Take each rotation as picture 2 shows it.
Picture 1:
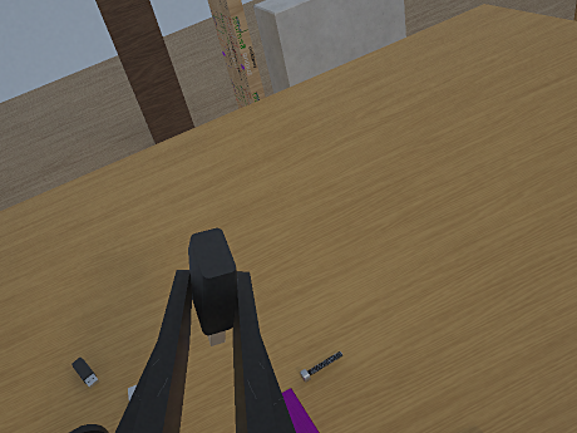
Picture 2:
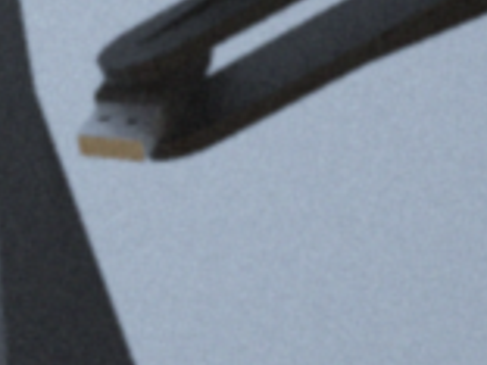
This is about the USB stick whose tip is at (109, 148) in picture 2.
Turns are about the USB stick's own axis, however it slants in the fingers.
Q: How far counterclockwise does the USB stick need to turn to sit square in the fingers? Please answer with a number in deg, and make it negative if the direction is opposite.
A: 19
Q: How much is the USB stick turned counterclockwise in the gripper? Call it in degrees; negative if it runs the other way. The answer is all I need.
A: -19
